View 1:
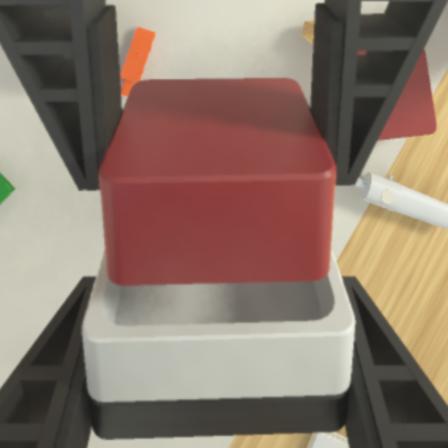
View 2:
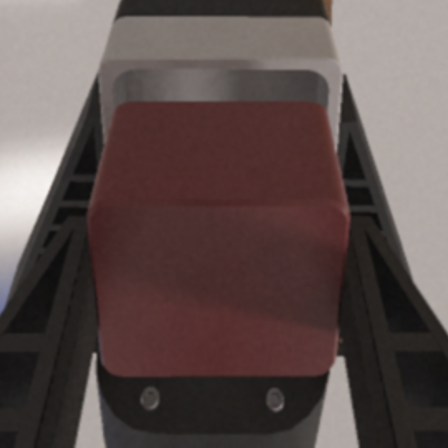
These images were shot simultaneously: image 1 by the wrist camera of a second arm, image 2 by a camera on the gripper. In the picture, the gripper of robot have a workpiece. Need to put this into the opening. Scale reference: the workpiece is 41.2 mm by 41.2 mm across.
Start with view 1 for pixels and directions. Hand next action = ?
It's lined up and straight, so guide it straight in.

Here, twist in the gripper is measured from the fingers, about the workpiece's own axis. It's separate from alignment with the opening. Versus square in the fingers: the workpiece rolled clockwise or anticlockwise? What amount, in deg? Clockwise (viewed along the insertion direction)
0°

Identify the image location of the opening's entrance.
(217, 233)

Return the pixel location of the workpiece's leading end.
(217, 208)

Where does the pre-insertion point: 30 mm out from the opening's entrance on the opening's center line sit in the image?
(216, 111)

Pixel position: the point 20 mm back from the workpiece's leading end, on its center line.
(217, 125)

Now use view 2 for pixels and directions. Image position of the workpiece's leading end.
(220, 182)

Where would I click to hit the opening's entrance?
(220, 154)

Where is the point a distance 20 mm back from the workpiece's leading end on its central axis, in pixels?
(218, 284)

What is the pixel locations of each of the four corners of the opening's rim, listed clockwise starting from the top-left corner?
(110, 69), (330, 69), (318, 231), (122, 231)

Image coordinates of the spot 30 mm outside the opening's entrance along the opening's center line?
(218, 305)

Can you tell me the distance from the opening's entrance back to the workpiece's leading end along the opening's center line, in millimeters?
6.7 mm

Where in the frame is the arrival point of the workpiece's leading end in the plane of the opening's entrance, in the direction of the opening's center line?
(220, 154)

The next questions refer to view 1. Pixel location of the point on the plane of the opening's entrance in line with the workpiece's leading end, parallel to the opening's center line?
(217, 233)
